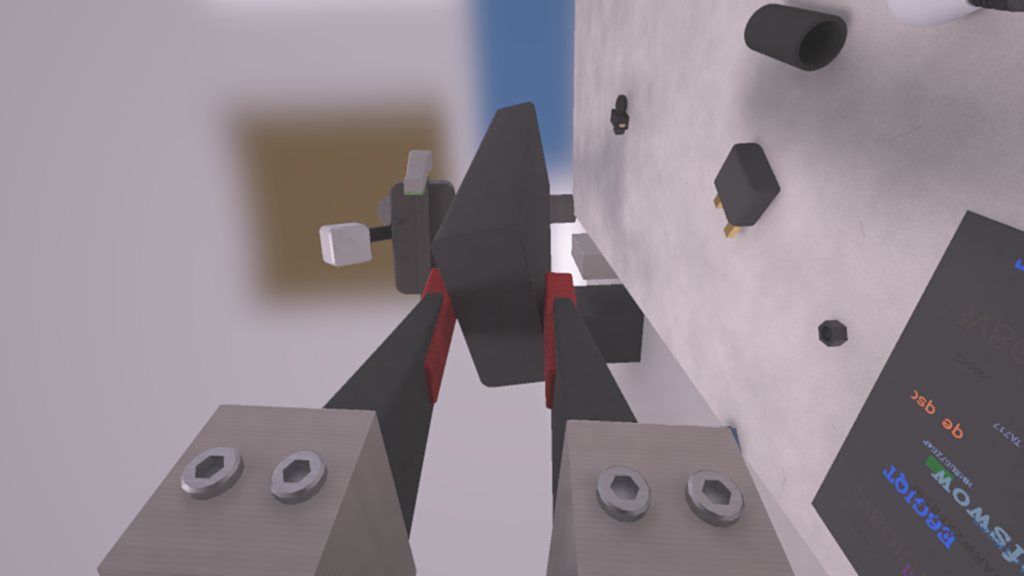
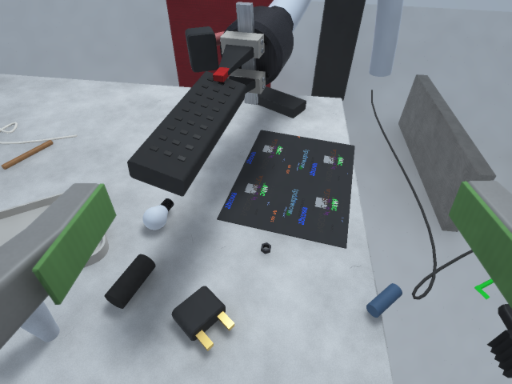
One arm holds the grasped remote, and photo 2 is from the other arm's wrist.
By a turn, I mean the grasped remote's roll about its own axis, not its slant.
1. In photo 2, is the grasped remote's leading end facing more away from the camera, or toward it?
toward

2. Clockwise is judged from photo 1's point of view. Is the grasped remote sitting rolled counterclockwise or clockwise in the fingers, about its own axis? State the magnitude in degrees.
counterclockwise, 14.0°

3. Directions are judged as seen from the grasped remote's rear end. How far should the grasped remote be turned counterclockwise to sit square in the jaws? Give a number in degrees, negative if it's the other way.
-14.0

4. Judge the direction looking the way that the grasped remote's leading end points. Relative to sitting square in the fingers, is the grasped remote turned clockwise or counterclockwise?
counterclockwise

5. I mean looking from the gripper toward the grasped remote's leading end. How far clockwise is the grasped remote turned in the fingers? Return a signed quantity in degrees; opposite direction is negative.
-14.0
